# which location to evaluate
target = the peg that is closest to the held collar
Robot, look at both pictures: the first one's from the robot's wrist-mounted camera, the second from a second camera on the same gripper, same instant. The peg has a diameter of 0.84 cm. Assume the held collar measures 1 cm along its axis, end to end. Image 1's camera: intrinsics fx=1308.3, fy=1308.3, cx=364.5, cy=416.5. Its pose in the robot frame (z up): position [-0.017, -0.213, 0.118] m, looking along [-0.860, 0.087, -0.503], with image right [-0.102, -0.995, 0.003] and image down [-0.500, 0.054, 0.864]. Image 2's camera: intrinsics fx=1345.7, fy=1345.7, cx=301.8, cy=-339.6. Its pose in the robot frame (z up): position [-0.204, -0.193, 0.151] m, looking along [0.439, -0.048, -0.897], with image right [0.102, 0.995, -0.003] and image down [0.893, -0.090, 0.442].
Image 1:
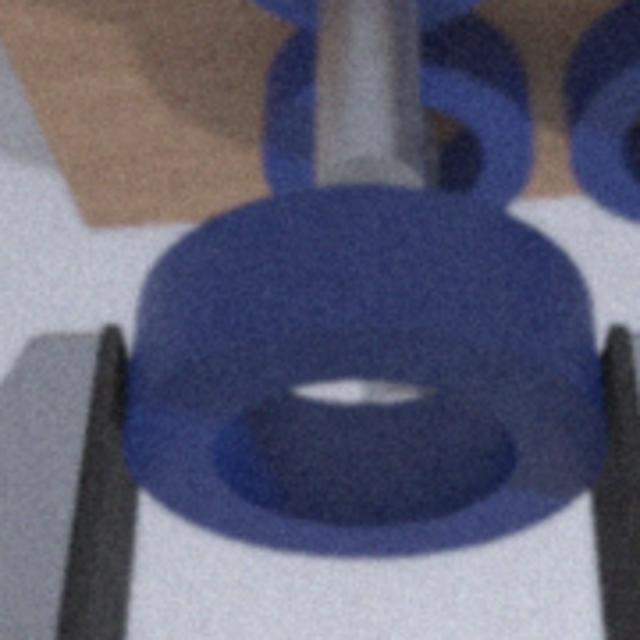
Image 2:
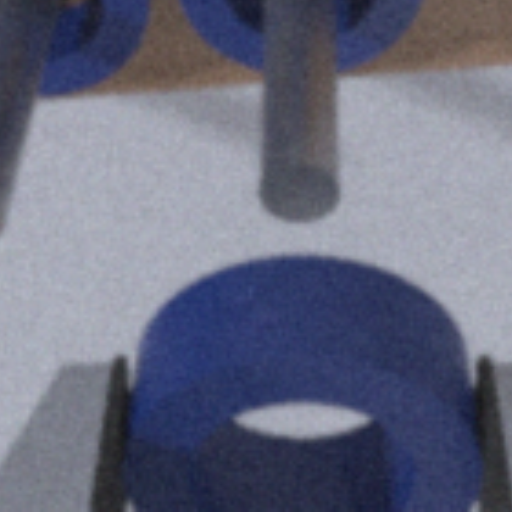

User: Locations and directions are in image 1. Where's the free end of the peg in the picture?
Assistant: [368, 192]

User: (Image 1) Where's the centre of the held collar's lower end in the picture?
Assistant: [365, 329]

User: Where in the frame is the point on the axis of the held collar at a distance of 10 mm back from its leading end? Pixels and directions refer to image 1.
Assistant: [365, 458]

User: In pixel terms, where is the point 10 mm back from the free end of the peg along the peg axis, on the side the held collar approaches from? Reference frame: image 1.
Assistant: [369, 297]

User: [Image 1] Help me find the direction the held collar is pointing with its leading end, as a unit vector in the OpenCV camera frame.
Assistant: [0.00, -0.86, 0.50]

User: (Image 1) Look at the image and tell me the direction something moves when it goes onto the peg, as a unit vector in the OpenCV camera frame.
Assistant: [0.00, -0.86, 0.50]

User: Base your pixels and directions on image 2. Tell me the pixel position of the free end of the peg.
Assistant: [299, 193]

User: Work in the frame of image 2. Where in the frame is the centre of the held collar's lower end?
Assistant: [302, 368]

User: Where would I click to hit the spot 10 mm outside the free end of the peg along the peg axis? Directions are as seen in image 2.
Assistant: [298, 277]

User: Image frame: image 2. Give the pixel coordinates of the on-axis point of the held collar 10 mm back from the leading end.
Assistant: [302, 475]

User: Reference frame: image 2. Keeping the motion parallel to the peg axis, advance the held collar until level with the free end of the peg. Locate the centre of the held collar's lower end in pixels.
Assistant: [302, 227]

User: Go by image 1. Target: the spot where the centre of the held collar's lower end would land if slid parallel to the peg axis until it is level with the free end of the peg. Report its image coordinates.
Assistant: [364, 150]

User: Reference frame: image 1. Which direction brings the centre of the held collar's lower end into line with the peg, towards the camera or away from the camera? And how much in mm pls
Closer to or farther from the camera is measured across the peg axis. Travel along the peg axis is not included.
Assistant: away, 4.8 mm

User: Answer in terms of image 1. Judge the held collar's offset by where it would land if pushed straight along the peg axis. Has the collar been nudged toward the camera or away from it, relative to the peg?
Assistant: Toward it

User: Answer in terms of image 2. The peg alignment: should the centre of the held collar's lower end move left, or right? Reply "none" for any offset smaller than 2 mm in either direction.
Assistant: none

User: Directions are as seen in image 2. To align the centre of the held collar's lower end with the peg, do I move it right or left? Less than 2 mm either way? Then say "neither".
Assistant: neither
